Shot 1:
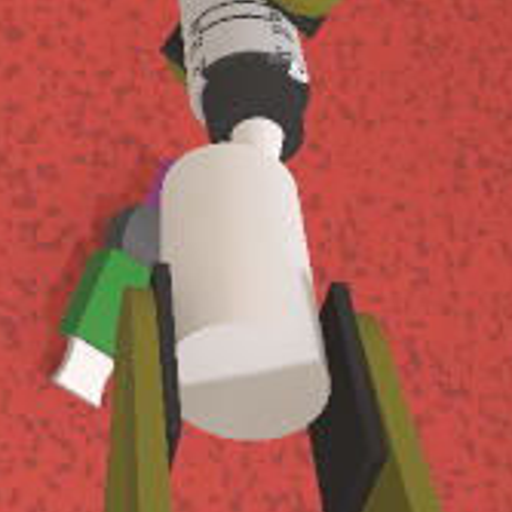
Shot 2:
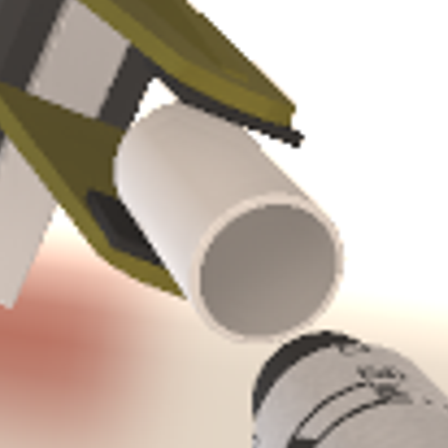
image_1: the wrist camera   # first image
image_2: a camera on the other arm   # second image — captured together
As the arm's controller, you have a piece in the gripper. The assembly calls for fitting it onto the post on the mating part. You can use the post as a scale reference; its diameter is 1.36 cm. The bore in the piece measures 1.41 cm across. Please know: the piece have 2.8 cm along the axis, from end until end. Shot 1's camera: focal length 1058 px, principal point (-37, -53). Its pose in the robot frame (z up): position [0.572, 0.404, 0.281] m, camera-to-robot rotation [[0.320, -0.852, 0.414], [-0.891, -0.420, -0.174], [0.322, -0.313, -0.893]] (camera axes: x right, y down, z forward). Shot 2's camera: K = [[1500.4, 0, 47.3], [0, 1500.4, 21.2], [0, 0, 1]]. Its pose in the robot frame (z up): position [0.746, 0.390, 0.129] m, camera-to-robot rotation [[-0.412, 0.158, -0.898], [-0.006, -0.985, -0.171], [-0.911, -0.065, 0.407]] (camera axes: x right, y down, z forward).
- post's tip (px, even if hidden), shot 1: (261, 164)
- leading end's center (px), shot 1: (228, 195)
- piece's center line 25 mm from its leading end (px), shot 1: (242, 357)
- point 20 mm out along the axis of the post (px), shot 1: (284, 291)
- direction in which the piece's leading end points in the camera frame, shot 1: [0.17, -0.44, 0.88]
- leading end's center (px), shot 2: (268, 271)
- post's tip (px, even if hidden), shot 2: (303, 374)
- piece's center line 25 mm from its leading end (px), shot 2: (190, 175)
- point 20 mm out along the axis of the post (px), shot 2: (246, 298)
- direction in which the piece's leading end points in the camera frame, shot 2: [0.21, 0.28, -0.94]
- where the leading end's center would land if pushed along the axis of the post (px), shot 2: (296, 305)
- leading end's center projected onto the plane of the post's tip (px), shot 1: (221, 140)

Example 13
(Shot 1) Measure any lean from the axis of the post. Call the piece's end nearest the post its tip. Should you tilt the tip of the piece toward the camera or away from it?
toward

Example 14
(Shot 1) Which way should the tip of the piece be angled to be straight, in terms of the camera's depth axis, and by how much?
Toward the camera, 8°

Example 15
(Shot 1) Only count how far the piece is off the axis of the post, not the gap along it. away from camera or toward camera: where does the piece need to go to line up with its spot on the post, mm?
away from camera, 5 mm

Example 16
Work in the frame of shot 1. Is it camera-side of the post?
Yes.

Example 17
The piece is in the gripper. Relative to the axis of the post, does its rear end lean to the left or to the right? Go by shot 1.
left

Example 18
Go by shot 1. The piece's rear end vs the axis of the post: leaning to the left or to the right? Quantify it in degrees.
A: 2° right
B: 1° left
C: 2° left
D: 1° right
C

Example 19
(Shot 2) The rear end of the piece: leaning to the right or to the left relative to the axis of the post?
left
